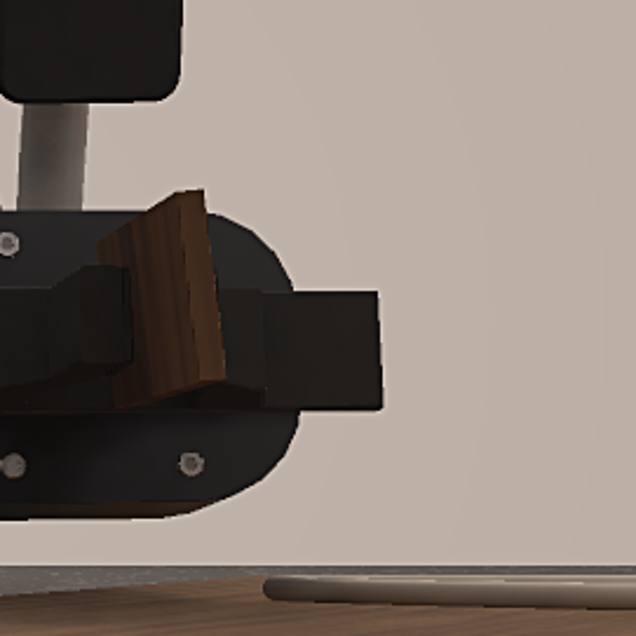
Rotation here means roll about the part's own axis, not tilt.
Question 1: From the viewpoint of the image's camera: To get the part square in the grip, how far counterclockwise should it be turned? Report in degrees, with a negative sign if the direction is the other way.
-6
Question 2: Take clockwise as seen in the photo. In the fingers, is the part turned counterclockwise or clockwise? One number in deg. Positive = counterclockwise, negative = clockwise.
6
